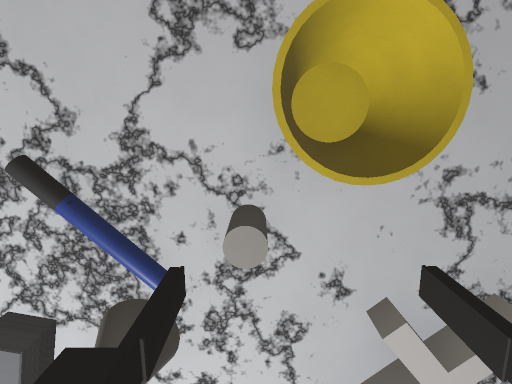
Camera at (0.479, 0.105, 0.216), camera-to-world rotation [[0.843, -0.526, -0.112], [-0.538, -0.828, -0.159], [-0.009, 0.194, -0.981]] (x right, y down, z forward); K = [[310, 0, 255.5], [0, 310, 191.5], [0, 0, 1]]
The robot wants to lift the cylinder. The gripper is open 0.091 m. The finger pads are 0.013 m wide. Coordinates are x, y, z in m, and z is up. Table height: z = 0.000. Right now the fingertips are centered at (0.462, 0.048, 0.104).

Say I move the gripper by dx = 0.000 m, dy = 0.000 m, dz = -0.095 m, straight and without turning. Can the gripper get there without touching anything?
Yes.

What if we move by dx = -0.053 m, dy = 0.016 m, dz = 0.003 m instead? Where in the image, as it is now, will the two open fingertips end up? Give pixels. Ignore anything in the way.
(50, 318) and (282, 317)

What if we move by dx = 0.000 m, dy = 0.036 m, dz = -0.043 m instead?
(163, 184) and (343, 183)

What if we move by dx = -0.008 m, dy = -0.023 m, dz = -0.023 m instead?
(211, 302) and (402, 302)

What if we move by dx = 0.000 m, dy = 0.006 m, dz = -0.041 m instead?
(197, 234) and (374, 233)
